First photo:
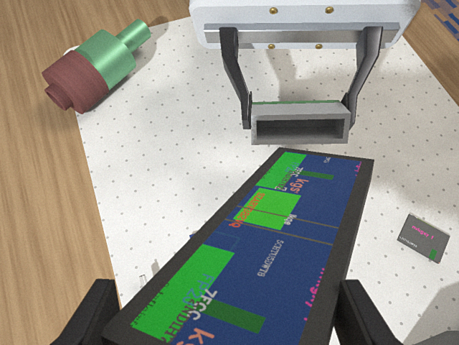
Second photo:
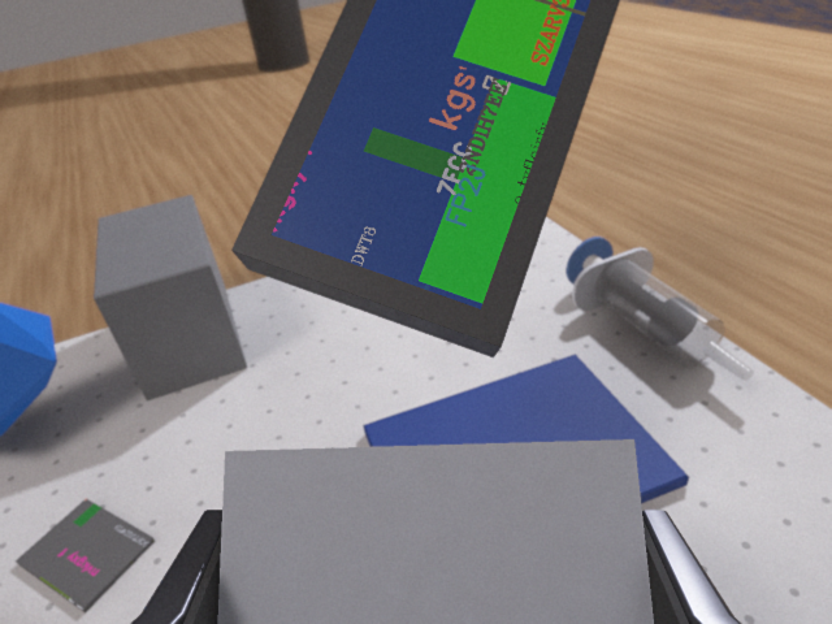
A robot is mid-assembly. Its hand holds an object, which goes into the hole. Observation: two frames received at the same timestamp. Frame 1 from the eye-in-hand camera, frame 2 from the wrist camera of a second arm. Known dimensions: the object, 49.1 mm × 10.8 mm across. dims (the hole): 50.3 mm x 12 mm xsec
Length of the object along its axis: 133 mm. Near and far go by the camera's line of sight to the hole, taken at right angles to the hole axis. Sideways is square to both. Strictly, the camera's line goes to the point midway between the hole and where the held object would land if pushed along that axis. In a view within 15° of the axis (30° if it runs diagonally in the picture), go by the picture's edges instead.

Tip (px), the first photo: (323, 162)
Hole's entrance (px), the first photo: (299, 129)
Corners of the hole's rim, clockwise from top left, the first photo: (256, 120), (344, 118), (342, 138), (256, 140)
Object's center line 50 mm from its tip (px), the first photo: (296, 207)
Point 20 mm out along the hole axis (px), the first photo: (303, 141)
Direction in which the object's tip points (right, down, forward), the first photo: [0.44, -0.40, 0.80]
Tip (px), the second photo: (366, 306)
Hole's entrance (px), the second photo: (428, 446)
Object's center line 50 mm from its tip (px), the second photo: (459, 73)
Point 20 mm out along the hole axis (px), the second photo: (424, 319)
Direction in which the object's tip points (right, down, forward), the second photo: [-0.35, 0.91, -0.21]
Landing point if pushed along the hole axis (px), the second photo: (367, 450)
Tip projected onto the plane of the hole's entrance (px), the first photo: (315, 145)
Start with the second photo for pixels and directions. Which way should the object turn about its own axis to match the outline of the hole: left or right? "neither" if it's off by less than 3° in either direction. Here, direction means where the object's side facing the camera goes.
neither
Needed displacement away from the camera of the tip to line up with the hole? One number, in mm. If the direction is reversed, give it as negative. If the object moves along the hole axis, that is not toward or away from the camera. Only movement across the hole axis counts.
-10.3
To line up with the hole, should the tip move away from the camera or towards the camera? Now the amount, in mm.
Towards, 10.3 mm
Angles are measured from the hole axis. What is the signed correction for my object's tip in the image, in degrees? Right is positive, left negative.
22°
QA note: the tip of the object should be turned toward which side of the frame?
Right
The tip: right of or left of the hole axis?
Left
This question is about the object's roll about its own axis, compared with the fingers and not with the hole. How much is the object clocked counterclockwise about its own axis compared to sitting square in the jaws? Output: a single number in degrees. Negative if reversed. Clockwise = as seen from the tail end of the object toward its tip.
3
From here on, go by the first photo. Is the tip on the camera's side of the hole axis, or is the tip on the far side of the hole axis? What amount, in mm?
Far side, 13.2 mm
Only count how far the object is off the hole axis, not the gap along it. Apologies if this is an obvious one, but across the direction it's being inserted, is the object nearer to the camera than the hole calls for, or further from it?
further
